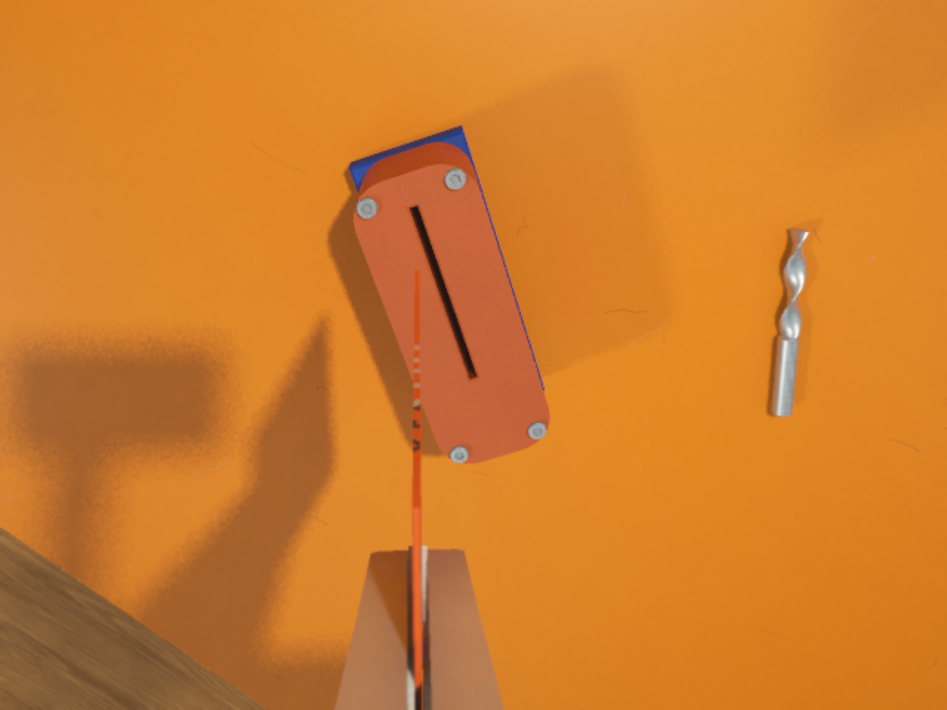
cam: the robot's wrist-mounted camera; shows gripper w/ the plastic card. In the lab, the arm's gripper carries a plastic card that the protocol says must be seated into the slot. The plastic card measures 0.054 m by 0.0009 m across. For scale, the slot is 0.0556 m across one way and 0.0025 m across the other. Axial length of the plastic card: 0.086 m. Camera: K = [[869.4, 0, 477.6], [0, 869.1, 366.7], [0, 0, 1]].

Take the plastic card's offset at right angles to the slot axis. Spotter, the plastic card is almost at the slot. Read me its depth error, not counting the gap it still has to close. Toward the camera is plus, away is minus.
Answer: +5 mm

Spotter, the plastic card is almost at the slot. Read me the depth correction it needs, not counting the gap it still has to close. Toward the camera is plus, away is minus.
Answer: -5 mm

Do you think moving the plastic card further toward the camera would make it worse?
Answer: Yes

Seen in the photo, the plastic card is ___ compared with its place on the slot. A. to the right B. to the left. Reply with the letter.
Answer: B

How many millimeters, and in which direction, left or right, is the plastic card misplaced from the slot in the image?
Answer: 7 mm, left

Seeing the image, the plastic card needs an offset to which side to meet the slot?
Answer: The right

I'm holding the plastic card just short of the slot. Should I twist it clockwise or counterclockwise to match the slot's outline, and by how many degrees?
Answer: Counterclockwise, 19 degrees.
